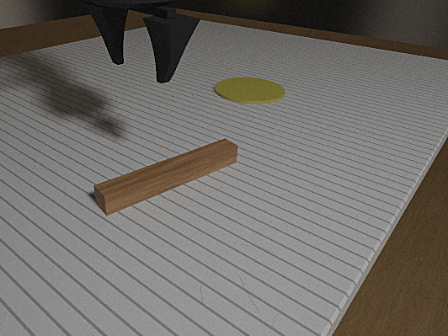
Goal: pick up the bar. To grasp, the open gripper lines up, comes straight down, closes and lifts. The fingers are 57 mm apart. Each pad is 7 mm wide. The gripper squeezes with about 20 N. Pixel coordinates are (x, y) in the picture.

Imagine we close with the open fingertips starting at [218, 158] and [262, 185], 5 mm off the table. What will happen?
A finger hits the bar on the way in.
